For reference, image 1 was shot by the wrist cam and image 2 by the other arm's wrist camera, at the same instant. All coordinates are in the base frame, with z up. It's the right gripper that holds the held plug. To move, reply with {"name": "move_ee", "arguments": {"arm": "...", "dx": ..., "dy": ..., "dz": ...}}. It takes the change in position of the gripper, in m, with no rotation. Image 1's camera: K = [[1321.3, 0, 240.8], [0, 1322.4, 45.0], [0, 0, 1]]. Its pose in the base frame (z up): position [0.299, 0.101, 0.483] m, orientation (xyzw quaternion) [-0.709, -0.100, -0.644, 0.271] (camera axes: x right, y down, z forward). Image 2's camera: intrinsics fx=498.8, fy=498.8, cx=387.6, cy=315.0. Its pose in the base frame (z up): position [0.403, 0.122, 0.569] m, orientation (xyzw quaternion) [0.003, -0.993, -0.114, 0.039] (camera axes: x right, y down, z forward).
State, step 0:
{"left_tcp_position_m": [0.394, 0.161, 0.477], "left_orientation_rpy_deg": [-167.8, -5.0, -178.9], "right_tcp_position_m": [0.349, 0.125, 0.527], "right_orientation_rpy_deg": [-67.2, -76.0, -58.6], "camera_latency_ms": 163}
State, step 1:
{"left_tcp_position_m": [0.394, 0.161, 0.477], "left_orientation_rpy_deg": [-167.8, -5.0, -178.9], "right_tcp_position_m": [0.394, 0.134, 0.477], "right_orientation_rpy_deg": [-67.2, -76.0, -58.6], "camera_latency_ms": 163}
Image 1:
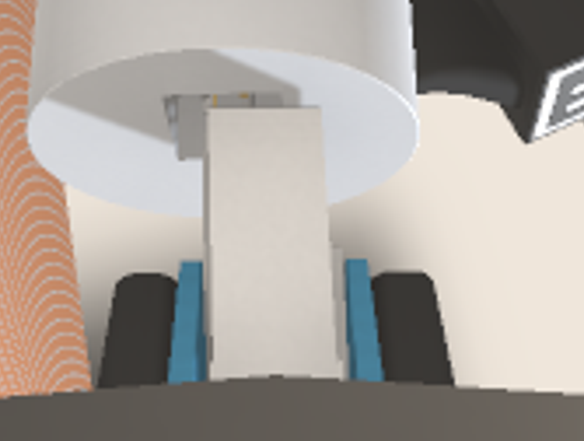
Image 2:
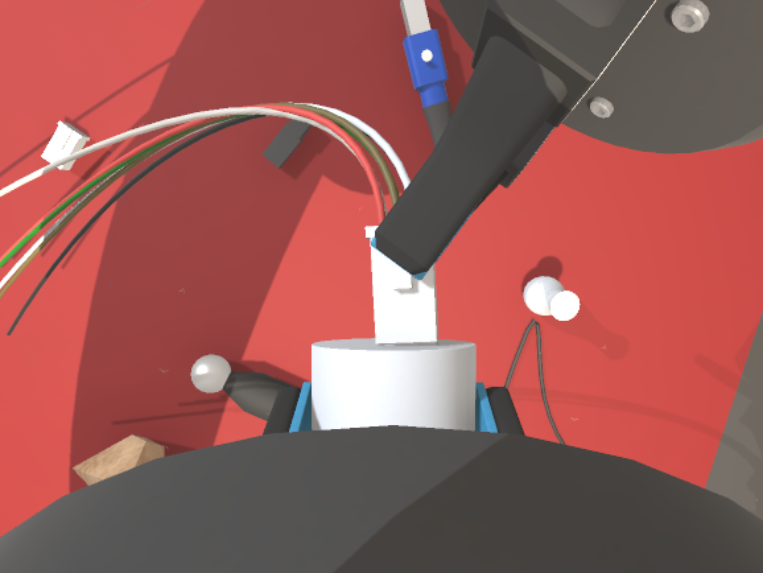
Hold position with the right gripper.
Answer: {"name": "move_ee", "arguments": {"arm": "right", "dx": 0.000, "dy": 0.000, "dz": 0.000}}

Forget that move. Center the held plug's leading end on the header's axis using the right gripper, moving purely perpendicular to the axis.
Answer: {"name": "move_ee", "arguments": {"arm": "right", "dx": 0.000, "dy": 0.001, "dz": -0.002}}
